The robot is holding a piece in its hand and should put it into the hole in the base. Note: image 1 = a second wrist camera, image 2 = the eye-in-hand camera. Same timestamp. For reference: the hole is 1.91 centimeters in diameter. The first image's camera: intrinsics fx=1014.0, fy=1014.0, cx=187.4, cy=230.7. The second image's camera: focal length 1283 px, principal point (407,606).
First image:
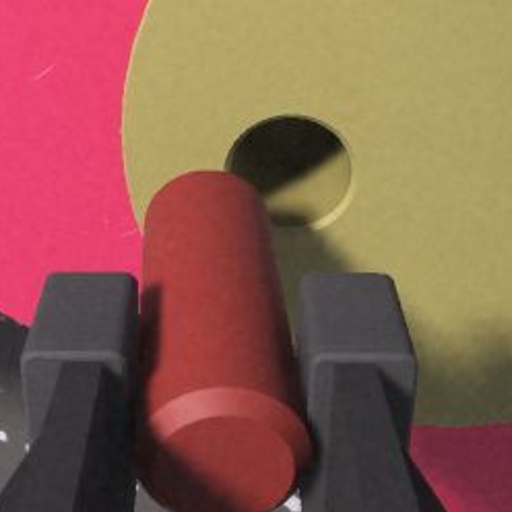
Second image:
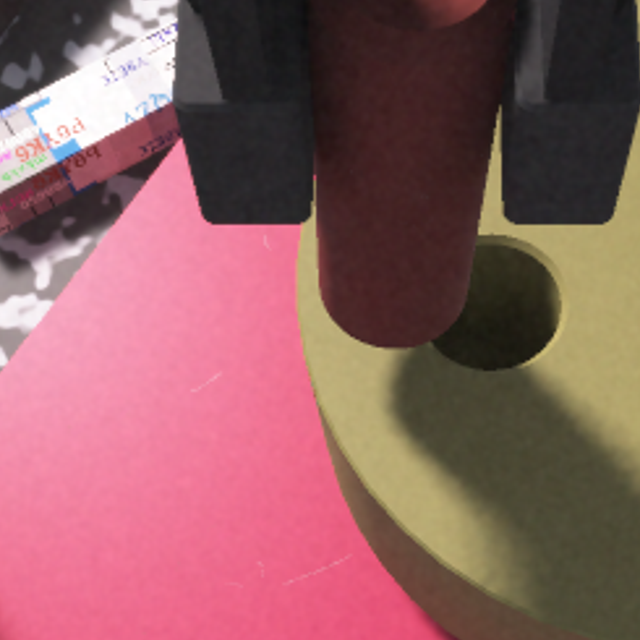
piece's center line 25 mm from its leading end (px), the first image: (212,312)
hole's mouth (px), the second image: (490,302)
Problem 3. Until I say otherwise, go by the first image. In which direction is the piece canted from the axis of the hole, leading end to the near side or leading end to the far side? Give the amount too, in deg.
0 degrees
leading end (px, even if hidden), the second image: (393,290)
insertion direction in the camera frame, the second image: [0.04, 0.28, 0.96]
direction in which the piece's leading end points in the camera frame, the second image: [-0.04, 0.29, 0.96]
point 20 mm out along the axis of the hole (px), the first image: (292,240)
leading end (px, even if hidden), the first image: (206,220)
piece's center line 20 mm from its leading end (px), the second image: (399,196)
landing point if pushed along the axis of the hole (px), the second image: (396,325)
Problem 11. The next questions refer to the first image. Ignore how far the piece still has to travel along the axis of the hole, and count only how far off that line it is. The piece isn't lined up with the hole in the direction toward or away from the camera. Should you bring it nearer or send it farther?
Nearer
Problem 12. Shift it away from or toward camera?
Toward
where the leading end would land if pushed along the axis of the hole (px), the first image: (209,192)
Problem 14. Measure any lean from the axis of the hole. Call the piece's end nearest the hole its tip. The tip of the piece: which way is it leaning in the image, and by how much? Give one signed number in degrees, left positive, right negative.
5°
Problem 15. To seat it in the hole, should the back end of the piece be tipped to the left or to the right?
left
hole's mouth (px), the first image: (290,176)
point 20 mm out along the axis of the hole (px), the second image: (493,217)
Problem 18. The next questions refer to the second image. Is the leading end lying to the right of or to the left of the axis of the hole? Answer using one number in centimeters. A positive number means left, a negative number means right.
1.3
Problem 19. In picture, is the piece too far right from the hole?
No
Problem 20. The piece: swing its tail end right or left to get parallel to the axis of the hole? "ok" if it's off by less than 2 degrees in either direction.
left
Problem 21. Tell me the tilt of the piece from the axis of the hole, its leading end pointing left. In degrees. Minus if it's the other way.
5
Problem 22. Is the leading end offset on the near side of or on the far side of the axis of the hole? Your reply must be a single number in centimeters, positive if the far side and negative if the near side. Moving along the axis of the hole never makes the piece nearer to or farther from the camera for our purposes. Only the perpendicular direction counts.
-0.3
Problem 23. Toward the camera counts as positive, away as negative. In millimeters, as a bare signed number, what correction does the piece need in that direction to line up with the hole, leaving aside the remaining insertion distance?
-3
